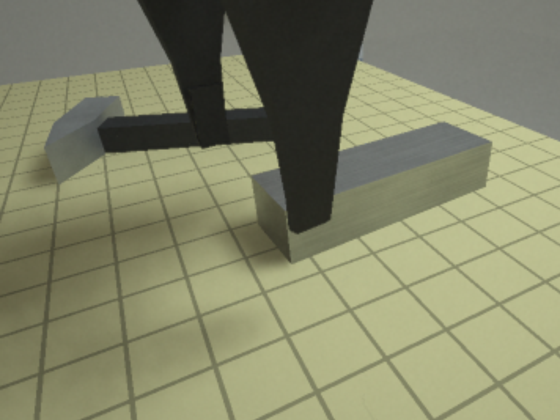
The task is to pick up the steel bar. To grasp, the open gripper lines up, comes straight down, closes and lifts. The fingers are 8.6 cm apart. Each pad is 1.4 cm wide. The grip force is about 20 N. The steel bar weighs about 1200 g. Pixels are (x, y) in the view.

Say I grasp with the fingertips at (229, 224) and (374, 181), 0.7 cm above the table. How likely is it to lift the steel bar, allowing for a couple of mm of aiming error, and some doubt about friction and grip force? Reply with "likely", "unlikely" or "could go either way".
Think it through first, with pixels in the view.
Way in: a finger hits the steel bar at (368, 142).
Answer: unlikely
